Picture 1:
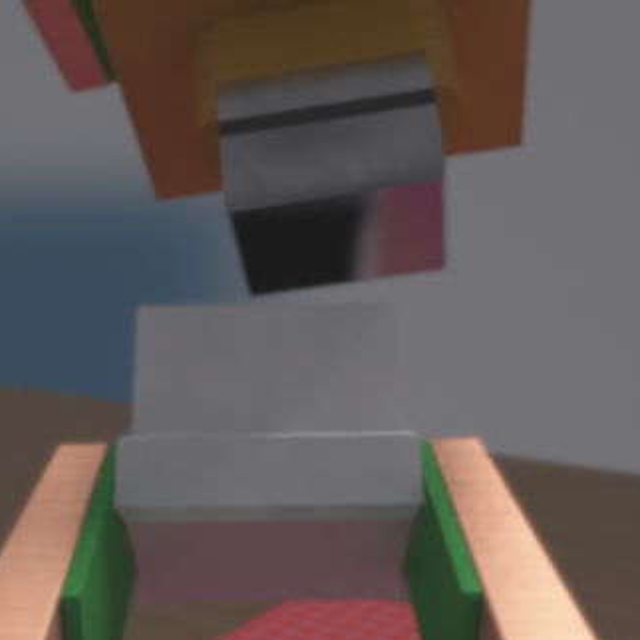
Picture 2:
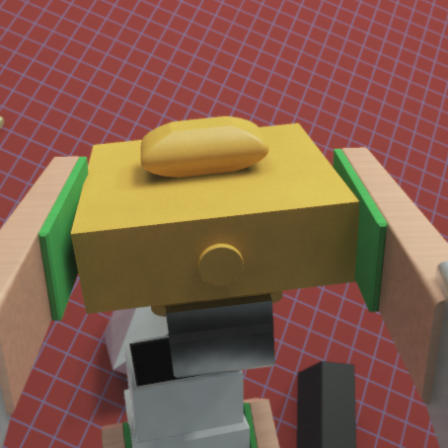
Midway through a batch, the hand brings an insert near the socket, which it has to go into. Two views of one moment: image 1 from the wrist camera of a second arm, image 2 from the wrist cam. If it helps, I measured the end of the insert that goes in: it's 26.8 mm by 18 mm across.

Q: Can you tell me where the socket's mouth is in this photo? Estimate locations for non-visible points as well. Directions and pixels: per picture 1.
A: (266, 355)
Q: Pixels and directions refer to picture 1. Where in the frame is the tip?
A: (341, 241)
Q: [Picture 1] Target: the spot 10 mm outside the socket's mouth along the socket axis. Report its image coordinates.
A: (266, 293)
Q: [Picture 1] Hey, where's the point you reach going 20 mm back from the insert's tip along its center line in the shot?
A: (328, 122)
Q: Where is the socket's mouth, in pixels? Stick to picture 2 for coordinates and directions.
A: (181, 355)
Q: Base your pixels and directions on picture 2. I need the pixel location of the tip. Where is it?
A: (221, 351)
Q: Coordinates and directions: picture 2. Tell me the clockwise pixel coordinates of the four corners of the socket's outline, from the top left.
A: (131, 344), (218, 330), (234, 368), (138, 385)
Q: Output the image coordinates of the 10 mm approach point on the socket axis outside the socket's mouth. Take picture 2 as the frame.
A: (179, 327)
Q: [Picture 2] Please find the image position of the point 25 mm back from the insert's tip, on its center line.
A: (214, 273)
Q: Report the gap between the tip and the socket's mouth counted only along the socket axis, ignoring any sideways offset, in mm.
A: 8.7
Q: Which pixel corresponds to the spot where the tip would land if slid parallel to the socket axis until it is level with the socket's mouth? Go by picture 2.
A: (222, 376)
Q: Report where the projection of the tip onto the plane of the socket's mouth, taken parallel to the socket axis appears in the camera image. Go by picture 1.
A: (344, 298)
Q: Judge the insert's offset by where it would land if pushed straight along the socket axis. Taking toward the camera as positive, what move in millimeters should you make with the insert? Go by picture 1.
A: -11.7 mm
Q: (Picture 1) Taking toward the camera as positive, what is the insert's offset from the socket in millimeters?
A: 11.7 mm
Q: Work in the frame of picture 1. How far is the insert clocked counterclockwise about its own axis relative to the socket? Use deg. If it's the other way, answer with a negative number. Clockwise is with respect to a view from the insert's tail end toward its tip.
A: -7.7
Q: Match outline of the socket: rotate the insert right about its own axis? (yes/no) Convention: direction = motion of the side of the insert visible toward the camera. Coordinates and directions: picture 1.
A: yes
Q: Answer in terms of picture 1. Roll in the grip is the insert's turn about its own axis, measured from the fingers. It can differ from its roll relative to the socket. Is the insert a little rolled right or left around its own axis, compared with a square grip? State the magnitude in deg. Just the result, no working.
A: 4.7° right
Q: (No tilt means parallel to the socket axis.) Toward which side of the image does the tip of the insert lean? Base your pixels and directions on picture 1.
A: Right
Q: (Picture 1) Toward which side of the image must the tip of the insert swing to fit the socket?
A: Left
